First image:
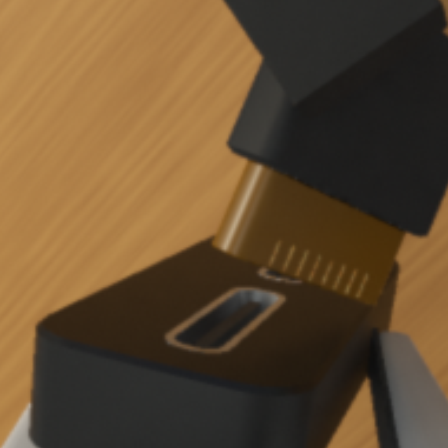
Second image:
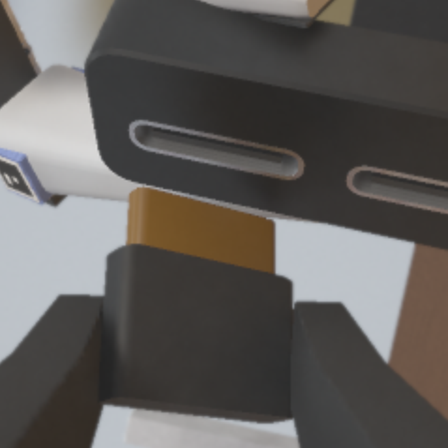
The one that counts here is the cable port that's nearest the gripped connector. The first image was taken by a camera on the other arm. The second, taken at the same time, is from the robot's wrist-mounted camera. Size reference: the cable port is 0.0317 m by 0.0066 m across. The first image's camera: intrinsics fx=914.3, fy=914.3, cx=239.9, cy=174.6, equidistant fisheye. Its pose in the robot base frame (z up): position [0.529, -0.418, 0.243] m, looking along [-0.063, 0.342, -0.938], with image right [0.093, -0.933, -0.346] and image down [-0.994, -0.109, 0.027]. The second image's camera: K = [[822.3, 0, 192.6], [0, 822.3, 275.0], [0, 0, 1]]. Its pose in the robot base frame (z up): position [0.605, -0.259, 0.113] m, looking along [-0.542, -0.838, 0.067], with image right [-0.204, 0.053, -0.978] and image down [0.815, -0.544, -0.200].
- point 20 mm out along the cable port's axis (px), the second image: (186, 236)
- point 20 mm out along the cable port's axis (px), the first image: (249, 177)
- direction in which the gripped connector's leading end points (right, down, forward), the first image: [-0.39, 0.92, -0.02]
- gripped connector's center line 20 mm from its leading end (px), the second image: (202, 308)
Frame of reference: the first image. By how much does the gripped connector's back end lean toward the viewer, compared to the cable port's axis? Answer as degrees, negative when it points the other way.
-10
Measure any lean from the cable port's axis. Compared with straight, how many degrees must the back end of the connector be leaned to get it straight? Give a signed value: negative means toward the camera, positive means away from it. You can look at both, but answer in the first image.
-10°
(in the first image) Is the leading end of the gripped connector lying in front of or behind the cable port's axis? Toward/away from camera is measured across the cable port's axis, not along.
in front
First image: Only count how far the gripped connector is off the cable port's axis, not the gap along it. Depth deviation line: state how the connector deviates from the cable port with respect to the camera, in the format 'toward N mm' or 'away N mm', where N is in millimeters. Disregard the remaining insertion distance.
toward 2.2 mm
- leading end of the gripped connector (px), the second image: (204, 208)
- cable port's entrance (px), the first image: (231, 316)
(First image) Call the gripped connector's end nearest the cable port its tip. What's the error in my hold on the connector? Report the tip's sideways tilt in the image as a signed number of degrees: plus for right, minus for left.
-15°
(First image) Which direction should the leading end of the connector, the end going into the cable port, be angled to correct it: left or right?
right
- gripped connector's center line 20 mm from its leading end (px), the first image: (356, 143)
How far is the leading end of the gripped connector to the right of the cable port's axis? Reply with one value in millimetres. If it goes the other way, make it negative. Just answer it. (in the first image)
8.6
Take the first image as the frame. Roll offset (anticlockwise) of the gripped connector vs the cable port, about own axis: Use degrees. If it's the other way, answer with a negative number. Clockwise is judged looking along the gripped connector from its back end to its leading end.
-33
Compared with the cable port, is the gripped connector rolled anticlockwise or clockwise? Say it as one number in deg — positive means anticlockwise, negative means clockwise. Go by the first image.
-33
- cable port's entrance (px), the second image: (215, 150)
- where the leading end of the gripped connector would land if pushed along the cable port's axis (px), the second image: (214, 178)
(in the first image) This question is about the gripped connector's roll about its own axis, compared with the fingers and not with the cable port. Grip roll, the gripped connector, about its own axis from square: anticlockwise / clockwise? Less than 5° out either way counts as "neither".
clockwise
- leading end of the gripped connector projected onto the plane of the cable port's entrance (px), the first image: (291, 329)
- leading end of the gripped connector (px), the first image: (299, 278)
